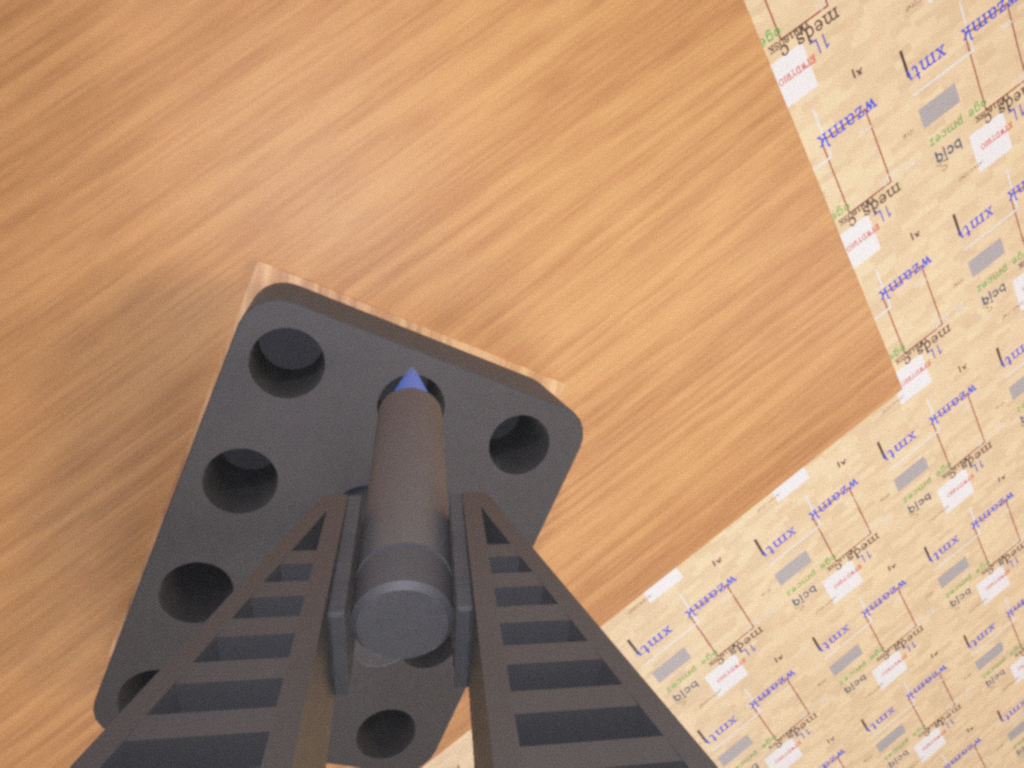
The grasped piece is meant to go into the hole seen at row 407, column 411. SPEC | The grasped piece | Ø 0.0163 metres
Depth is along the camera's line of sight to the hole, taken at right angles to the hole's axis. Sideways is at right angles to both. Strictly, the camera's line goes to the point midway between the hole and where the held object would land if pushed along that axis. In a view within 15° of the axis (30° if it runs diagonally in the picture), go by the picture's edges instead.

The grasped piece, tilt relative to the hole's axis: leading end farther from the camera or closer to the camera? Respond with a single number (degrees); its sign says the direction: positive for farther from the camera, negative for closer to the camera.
-5
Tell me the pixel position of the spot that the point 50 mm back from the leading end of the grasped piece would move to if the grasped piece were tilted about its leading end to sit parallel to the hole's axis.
(440, 423)
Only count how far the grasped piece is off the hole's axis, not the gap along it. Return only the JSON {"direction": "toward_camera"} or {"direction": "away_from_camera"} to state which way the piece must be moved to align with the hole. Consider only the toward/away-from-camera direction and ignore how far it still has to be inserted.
{"direction": "away_from_camera"}
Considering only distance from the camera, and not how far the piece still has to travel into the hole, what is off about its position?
It is too close to the camera
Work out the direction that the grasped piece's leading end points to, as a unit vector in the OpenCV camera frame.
[-0.13, -0.41, 0.90]
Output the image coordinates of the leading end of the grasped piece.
(411, 369)
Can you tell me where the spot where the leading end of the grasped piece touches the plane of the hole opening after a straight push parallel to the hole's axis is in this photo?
(405, 358)
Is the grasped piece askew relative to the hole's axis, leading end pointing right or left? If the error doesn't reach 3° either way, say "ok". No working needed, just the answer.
Right
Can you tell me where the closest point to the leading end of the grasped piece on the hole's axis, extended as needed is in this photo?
(417, 421)
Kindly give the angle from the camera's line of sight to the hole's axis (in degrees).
19°
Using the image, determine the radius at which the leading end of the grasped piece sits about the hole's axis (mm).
16.7 mm
